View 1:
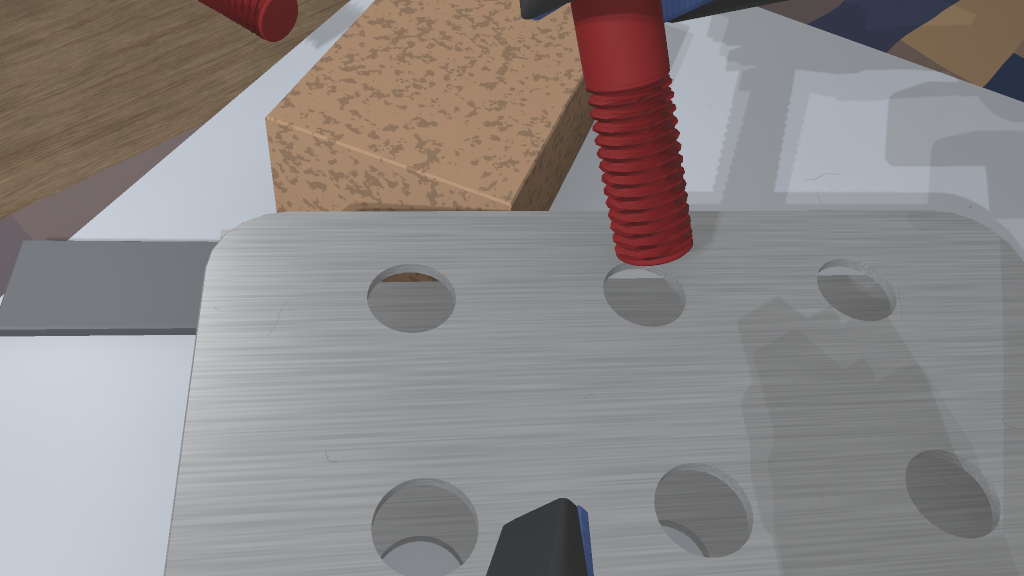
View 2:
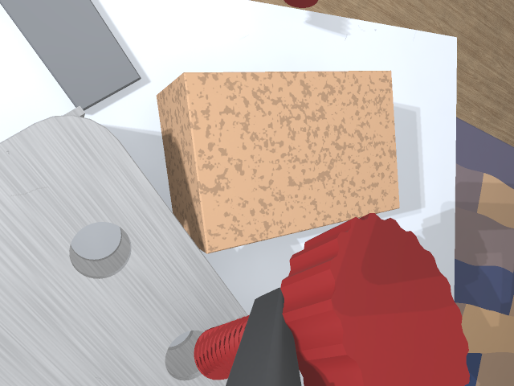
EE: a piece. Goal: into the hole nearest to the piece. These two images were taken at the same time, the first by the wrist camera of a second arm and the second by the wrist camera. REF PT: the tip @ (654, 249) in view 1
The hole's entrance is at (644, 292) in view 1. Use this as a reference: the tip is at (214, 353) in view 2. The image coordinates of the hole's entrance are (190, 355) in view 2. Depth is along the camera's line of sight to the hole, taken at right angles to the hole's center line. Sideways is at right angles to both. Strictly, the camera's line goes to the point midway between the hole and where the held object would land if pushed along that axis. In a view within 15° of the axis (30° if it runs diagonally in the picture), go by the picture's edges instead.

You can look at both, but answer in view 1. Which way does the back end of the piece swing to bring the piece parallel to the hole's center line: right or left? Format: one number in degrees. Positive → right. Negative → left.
26

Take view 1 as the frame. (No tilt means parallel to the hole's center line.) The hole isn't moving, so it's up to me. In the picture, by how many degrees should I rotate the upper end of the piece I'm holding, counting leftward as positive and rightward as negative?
-26°

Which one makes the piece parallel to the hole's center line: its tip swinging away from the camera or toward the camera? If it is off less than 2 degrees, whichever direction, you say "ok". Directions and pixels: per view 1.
Away

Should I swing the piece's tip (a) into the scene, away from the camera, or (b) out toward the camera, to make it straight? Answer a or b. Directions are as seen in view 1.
a

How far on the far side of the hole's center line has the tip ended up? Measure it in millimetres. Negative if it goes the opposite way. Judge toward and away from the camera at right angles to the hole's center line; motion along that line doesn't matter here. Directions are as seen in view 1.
8.2
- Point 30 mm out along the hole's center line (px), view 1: (676, 208)
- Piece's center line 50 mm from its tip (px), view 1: (623, 49)
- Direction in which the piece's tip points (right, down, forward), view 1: [0.21, 0.87, 0.44]
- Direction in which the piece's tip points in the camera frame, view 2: [-0.57, 0.41, 0.71]
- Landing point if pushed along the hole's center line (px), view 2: (208, 345)
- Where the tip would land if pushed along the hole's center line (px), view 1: (647, 268)
